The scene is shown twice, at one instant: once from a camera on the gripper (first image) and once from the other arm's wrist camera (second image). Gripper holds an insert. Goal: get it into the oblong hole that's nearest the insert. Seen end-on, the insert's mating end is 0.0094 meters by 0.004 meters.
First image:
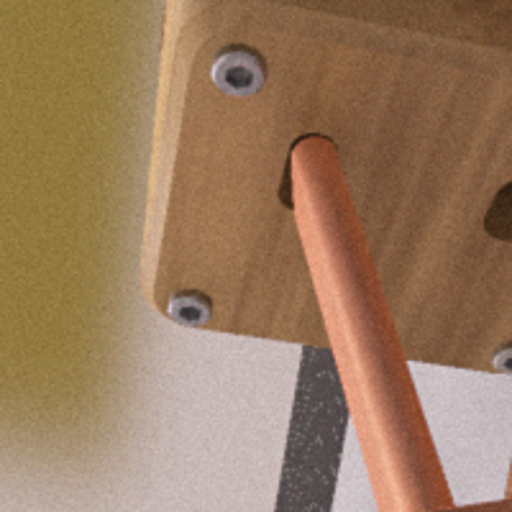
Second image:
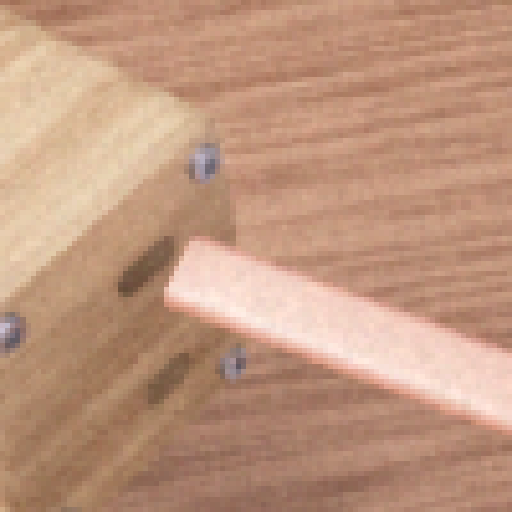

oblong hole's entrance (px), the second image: (147, 266)
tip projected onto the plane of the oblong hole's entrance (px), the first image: (315, 157)
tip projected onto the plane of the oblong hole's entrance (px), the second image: (160, 257)
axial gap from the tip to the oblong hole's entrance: 3.3 mm
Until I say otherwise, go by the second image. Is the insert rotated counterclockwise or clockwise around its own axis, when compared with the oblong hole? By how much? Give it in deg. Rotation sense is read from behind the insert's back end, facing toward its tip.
counterclockwise, 13°
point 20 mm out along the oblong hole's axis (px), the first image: (303, 349)
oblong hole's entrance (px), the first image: (307, 173)
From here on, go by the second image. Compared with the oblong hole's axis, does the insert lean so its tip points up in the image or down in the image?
down
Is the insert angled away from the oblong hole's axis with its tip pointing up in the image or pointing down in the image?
down
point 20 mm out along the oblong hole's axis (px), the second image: (285, 345)
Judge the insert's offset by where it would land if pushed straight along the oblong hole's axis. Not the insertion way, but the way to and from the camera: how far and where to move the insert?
1.4 mm closer to the camera
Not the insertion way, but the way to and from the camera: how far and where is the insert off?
1.4 mm too far from the camera
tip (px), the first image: (315, 184)
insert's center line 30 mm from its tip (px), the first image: (382, 404)
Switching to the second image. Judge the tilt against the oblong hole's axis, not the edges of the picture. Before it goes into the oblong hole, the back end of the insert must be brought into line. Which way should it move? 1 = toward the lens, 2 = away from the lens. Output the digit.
1
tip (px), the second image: (181, 269)
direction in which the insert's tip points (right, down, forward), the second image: [-0.93, -0.35, 0.12]
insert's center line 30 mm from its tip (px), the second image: (428, 361)
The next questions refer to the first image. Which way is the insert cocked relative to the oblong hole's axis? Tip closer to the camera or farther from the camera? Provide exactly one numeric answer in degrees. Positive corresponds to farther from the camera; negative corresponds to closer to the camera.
14
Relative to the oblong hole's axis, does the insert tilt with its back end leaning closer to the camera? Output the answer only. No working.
yes
